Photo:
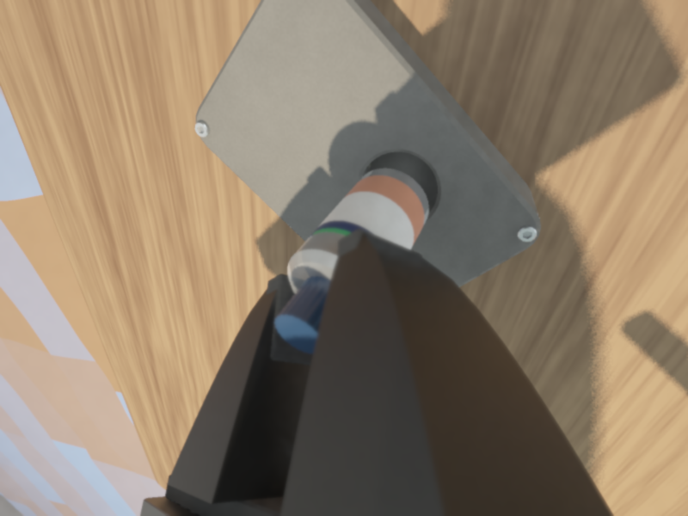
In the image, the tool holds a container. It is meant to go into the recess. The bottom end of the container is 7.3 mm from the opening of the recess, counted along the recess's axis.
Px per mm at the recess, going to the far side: 2.9
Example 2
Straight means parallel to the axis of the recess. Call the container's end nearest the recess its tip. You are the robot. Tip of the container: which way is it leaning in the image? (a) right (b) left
a
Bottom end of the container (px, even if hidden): [393, 200]
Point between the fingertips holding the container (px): [338, 268]
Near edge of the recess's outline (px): [414, 156]
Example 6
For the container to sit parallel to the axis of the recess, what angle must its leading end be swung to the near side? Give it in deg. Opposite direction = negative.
-12
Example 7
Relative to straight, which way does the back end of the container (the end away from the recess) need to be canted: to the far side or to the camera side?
Camera side
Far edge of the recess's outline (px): [382, 222]
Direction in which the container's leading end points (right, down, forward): [0.45, -0.60, 0.66]
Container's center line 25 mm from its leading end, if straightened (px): [374, 239]
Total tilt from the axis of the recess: 14°
